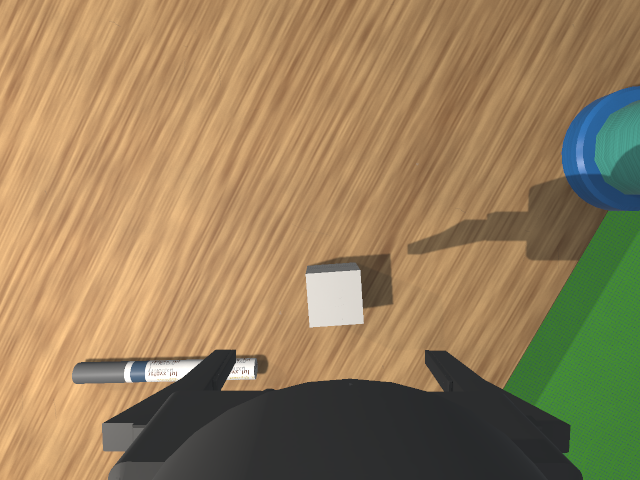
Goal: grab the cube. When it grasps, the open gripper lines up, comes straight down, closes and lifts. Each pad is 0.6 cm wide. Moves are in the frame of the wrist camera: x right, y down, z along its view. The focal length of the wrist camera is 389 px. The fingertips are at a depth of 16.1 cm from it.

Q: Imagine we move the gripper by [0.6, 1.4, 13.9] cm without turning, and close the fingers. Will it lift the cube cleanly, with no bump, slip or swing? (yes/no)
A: no

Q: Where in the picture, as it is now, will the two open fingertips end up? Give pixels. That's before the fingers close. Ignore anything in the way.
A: [282, 320] and [383, 320]

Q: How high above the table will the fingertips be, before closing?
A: 1.1 cm

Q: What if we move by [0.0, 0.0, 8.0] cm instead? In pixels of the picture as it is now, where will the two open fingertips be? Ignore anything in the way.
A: [264, 317] and [389, 317]

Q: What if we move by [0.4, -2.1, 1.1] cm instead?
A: [250, 301] and [427, 302]

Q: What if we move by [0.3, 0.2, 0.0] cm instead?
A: [243, 360] and [432, 361]

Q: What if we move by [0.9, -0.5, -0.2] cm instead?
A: [258, 343] and [448, 344]

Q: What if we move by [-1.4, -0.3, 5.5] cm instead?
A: [232, 321] and [373, 322]

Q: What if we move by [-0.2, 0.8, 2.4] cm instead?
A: [243, 357] and [407, 358]

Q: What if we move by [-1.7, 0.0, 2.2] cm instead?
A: [209, 341] and [375, 342]
